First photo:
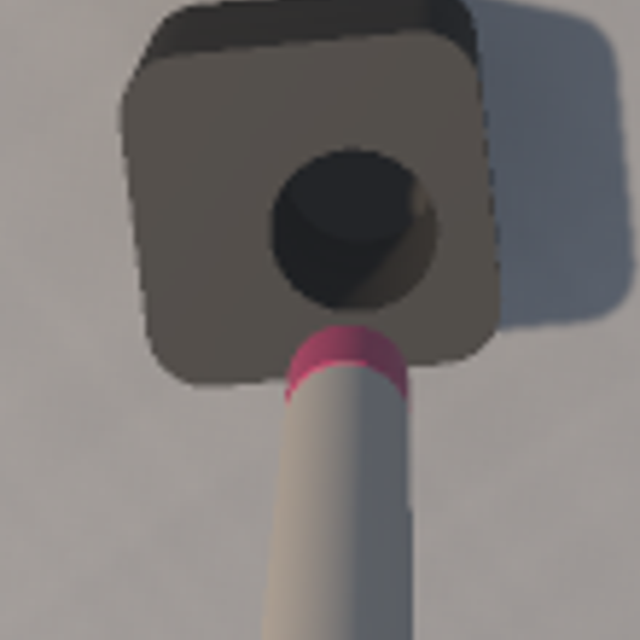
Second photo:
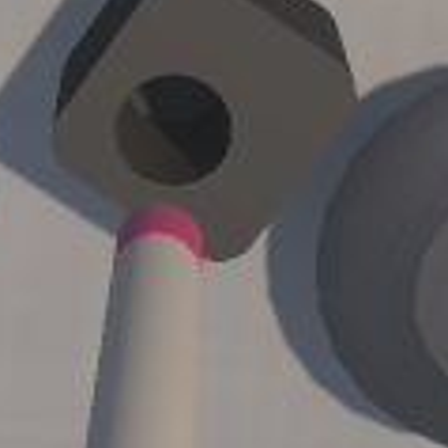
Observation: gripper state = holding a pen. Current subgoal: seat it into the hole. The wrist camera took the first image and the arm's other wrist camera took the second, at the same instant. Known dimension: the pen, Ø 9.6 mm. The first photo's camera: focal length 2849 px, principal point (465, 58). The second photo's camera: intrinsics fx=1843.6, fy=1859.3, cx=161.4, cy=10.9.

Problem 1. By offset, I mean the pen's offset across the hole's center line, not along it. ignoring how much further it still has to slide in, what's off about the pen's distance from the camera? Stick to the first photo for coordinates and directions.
it's too far
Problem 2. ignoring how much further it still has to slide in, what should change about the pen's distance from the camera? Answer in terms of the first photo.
make it closer
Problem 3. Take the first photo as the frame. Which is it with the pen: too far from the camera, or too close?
Too far from the camera, 1.7 mm.
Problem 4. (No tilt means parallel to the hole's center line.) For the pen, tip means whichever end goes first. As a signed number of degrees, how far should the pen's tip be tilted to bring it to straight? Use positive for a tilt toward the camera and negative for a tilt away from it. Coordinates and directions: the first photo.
-2°
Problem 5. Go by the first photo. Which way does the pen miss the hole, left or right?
right
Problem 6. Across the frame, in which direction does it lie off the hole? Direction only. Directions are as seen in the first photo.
right
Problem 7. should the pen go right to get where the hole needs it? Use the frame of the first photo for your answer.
no
